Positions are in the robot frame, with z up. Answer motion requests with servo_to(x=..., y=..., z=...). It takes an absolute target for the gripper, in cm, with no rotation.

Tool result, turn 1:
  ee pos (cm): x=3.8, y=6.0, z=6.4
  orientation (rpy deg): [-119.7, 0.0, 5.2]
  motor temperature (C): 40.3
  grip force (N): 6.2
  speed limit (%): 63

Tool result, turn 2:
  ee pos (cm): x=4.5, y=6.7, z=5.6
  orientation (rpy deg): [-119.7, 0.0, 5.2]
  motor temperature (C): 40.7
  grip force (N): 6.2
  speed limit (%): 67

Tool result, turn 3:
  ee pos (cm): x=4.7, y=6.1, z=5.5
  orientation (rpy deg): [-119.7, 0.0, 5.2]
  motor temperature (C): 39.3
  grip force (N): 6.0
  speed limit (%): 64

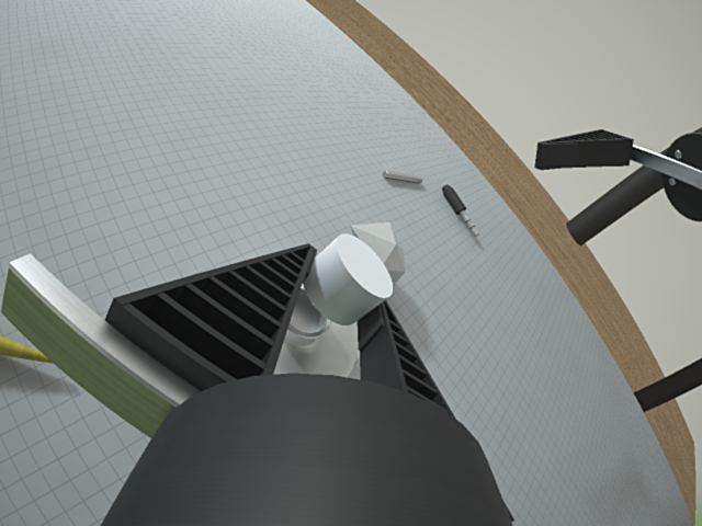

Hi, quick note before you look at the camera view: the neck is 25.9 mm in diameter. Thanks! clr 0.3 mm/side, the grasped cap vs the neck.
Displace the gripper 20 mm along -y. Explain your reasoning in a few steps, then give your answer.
Now at x=4.7, y=6.1, z=5.5
Move by x=0.0, y=-2.0, z=0.0
x: 4.7 + 0.0 = 4.7
y: 6.1 - 2.0 = 4.1
z: 5.5 + 0.0 = 5.5
Final answer: servo_to(x=4.7, y=4.1, z=5.5)

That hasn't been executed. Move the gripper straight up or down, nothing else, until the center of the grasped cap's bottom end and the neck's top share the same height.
servo_to(x=4.7, y=6.1, z=3.8)
